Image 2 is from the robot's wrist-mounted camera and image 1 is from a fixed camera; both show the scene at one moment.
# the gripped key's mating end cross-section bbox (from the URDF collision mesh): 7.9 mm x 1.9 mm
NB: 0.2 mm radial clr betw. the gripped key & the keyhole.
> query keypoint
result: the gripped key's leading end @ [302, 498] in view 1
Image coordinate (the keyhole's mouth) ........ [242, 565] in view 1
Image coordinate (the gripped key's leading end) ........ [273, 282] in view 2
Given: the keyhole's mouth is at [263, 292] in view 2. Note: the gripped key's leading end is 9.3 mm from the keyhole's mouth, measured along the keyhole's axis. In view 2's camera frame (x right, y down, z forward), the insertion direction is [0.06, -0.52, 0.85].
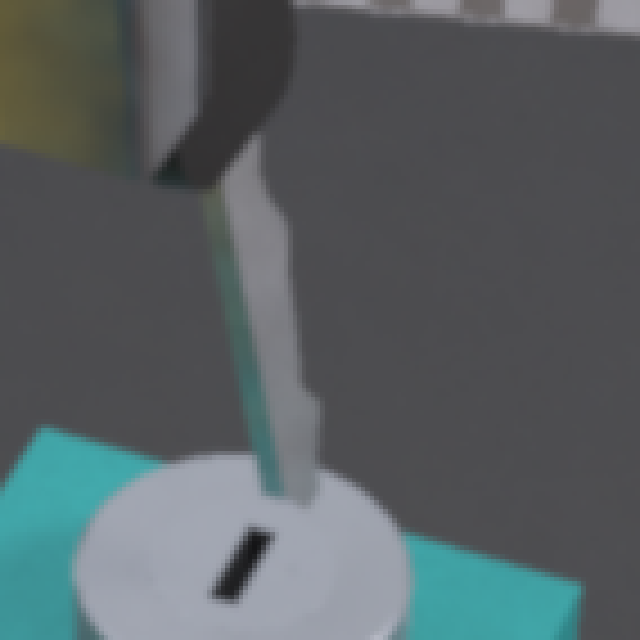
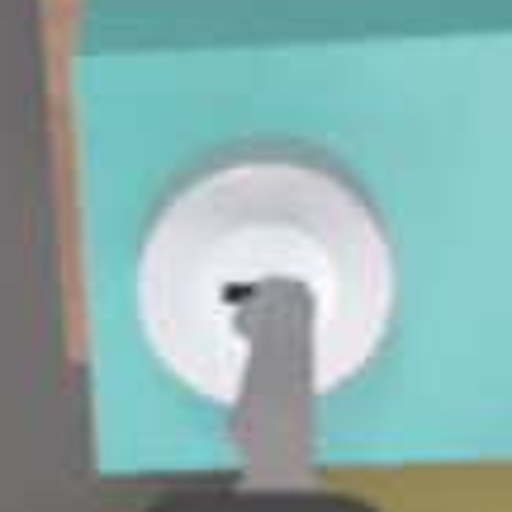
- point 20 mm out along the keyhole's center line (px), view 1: [247, 368]
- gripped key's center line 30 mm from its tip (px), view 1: [233, 152]
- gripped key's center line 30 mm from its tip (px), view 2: [265, 496]
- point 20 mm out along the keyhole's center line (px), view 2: [271, 378]
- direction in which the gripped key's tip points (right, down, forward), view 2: [0.10, -0.70, 0.71]
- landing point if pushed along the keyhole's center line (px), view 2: [269, 245]
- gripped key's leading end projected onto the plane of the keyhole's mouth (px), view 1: [299, 588]
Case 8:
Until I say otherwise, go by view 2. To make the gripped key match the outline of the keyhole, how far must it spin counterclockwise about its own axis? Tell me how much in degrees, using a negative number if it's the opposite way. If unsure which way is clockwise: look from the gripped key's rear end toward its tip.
+2
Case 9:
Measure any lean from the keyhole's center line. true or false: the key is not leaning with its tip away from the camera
true
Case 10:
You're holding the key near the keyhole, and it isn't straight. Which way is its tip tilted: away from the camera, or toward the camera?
toward
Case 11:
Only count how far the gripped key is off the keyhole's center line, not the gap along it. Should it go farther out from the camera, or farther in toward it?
Farther out from the camera, 4.7 mm.
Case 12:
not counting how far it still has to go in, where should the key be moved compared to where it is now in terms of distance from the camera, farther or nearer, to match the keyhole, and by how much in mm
farther, 4.7 mm
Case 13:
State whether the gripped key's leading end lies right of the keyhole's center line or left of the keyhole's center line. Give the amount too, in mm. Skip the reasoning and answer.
right, 0.9 mm
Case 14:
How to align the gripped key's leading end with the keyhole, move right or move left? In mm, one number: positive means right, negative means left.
-0.9
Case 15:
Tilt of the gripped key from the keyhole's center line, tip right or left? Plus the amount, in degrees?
right, 4°
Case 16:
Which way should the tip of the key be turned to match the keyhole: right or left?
Left
